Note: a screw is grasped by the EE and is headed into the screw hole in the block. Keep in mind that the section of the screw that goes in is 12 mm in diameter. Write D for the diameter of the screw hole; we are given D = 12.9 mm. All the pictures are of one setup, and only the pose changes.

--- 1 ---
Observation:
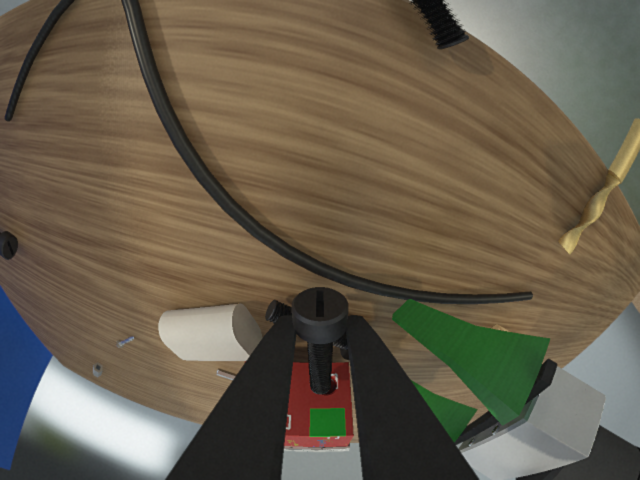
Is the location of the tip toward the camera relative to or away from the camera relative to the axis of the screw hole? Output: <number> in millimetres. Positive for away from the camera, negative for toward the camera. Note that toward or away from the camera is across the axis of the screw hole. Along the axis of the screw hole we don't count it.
-4

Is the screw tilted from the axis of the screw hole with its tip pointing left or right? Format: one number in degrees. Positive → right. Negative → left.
0
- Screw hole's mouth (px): [326, 383]
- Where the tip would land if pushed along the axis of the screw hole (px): [320, 389]

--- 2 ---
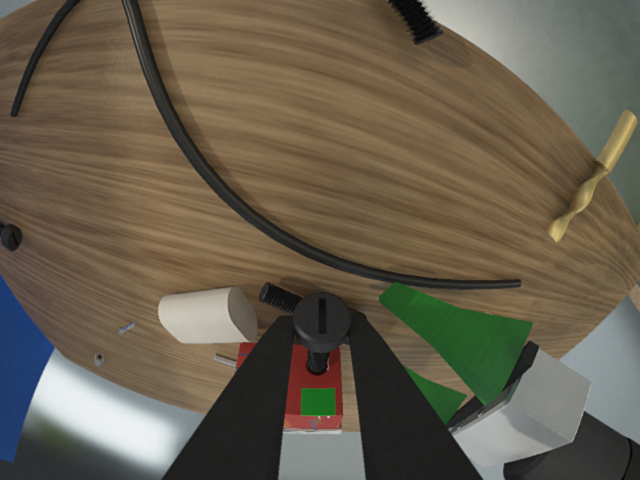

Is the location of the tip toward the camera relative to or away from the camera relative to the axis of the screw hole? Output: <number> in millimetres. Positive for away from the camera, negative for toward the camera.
0

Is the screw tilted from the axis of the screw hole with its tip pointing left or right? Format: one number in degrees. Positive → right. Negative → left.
-2
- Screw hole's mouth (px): [317, 364]
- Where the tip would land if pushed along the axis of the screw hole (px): [317, 364]

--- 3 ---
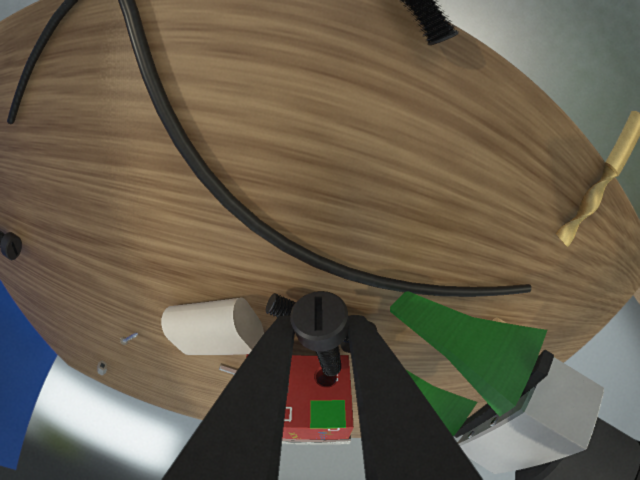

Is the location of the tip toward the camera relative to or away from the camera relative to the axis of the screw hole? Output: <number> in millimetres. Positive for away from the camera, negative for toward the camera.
4

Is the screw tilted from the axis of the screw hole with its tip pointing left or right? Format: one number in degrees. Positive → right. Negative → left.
5
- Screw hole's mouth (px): [326, 376]
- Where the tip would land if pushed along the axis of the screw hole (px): [331, 369]

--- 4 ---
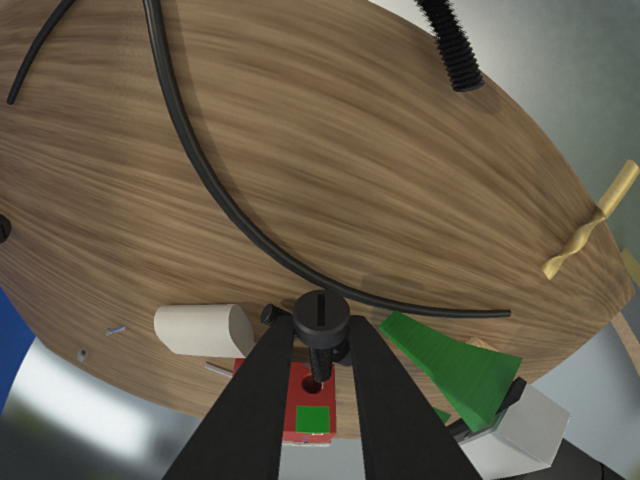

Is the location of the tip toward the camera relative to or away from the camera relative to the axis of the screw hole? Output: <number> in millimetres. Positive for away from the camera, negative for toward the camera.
2

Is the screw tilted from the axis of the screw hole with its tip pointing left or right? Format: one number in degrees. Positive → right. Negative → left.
5
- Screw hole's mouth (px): [312, 383]
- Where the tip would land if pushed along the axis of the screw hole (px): [319, 382]

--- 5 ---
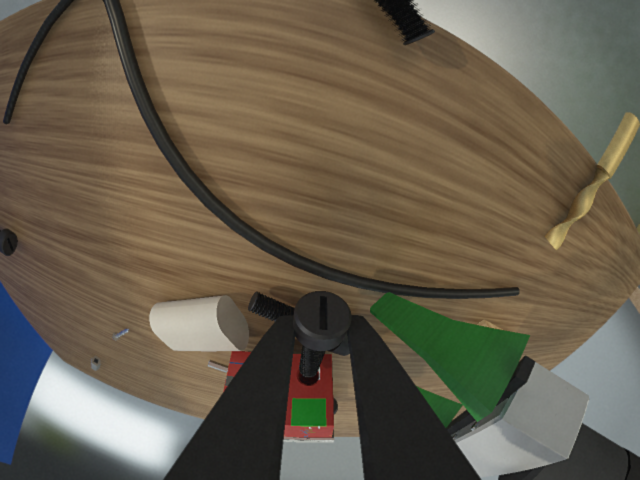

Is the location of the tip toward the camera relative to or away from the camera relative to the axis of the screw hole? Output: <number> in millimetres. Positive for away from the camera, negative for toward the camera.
2

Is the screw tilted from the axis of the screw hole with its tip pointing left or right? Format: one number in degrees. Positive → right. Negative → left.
-7
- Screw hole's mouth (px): [308, 374]
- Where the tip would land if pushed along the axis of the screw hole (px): [308, 371]

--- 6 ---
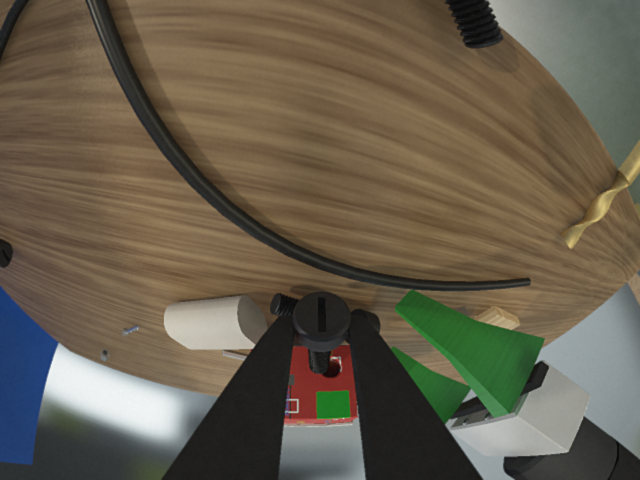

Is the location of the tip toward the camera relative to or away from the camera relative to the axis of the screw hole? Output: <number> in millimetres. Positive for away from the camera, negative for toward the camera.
-1

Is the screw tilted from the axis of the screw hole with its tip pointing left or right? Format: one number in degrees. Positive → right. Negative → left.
-2
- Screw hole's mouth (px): [330, 367]
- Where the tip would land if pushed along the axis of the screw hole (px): [318, 367]

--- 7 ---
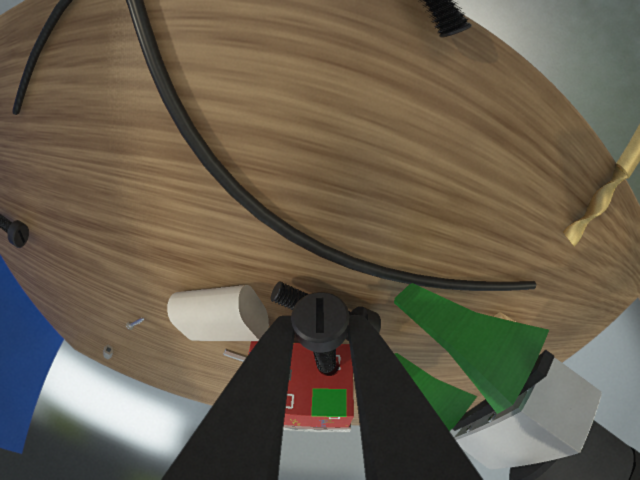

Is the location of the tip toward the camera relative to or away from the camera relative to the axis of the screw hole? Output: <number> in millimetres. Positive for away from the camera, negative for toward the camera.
0

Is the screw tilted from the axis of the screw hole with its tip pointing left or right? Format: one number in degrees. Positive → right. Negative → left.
2
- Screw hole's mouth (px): [329, 364]
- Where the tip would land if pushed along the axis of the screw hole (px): [326, 364]

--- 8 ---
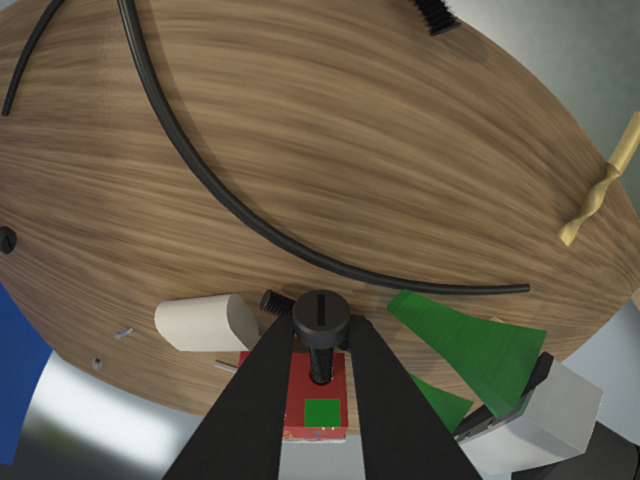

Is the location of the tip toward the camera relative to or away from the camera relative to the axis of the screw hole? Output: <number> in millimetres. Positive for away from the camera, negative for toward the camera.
0

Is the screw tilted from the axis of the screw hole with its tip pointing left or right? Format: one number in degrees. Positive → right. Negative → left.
0
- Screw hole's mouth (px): [321, 374]
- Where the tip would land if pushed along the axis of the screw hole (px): [321, 374]
